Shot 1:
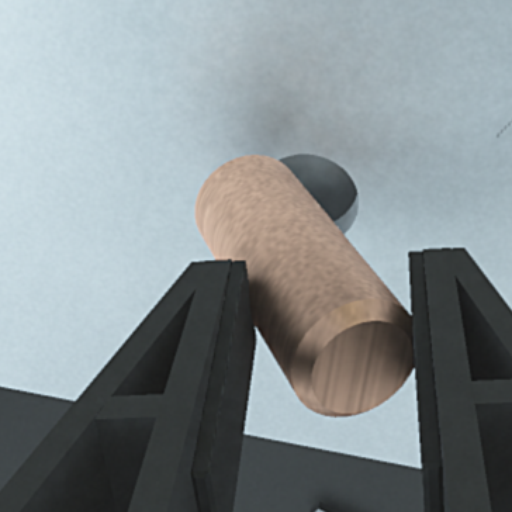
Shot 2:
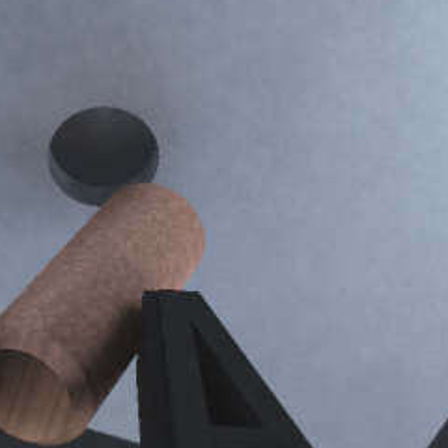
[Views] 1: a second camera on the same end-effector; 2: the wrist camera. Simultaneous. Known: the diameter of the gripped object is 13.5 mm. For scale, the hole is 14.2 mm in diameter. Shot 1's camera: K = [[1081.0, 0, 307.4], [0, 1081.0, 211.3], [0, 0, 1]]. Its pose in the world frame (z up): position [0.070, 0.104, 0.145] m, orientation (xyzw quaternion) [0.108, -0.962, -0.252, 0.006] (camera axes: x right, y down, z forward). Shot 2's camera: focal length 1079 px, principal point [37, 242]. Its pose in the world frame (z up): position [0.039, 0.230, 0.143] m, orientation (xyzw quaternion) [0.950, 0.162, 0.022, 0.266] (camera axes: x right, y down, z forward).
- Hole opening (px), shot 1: [305, 202]
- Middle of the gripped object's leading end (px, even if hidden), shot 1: [244, 200]
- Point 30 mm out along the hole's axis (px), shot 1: [292, 335]
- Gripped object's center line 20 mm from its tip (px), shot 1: [300, 279]
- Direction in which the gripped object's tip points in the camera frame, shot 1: [-0.35, -0.44, 0.83]
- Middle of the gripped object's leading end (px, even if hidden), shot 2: [156, 228]
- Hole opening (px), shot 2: [103, 158]
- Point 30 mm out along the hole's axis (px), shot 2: [105, 287]
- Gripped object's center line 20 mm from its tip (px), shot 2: [92, 307]
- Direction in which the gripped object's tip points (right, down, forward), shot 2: [0.43, -0.44, 0.79]
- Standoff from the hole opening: 8.2 mm
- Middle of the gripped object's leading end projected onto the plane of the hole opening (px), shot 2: [153, 196]
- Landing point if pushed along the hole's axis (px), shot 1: [250, 170]

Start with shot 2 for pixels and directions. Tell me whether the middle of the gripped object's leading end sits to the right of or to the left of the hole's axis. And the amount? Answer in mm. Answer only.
Right, 6.1 mm

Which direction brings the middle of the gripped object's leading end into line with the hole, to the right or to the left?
Left

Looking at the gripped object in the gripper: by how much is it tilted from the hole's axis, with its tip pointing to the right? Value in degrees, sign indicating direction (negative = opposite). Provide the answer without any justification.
22.9

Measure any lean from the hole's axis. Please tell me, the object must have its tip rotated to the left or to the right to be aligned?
To the left.

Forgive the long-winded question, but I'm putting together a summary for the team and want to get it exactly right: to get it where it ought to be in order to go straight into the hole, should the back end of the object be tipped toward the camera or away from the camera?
Away

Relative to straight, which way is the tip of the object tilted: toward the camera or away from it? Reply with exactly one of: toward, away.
away

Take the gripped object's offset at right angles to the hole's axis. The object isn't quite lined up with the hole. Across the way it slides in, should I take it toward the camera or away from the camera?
toward

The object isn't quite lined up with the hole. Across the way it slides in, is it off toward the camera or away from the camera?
away
